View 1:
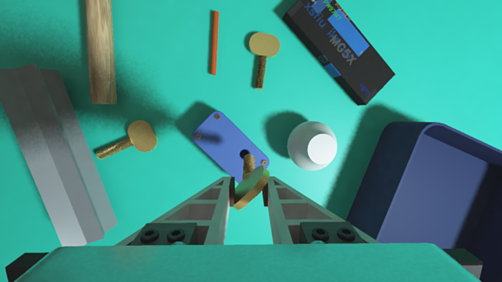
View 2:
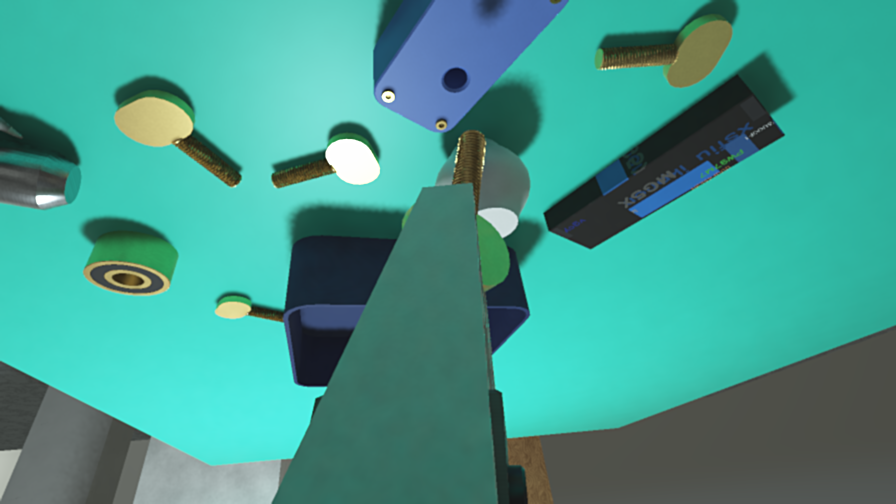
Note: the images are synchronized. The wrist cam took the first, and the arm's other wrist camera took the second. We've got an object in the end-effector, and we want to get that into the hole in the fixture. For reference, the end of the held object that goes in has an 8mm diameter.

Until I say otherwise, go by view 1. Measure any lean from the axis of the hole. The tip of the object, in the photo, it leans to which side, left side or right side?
right
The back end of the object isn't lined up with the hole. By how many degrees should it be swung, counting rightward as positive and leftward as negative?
+7°
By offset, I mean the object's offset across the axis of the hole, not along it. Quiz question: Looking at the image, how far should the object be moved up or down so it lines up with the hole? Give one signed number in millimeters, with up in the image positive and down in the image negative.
-1.5 mm
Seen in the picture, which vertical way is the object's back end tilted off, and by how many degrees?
Down, 13°
